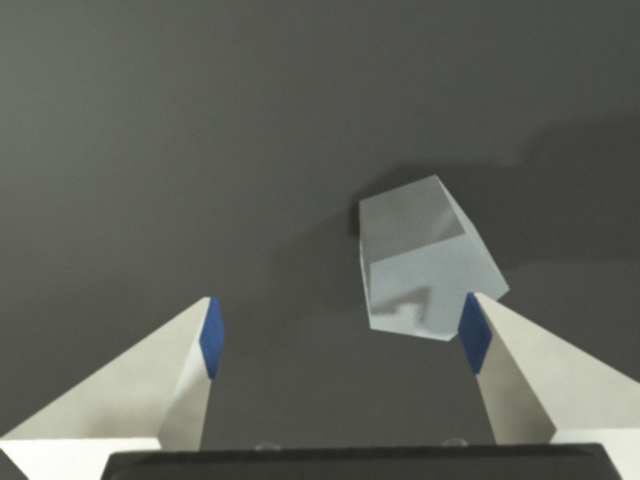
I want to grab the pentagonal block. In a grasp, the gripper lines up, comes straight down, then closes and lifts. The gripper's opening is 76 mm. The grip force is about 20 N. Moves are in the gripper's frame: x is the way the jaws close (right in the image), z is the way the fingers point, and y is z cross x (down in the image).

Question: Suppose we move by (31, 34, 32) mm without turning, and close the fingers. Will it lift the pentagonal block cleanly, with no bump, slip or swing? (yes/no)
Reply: no

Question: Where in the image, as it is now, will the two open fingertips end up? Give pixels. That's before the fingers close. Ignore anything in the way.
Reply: (320, 315) and (497, 312)
